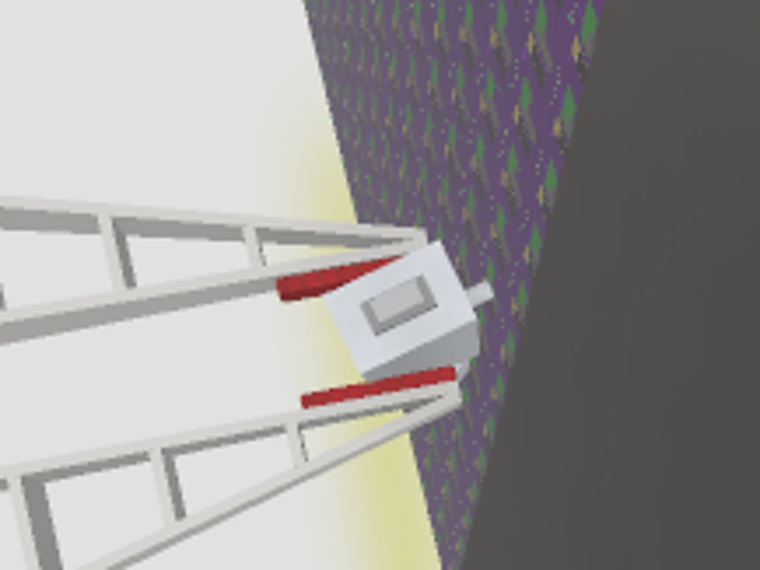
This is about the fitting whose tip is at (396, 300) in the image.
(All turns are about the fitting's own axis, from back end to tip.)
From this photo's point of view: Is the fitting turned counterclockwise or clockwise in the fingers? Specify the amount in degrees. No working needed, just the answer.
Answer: 14 degrees counterclockwise

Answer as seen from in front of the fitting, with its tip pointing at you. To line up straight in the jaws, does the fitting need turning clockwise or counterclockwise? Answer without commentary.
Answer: clockwise

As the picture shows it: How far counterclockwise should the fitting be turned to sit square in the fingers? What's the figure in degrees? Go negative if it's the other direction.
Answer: -14
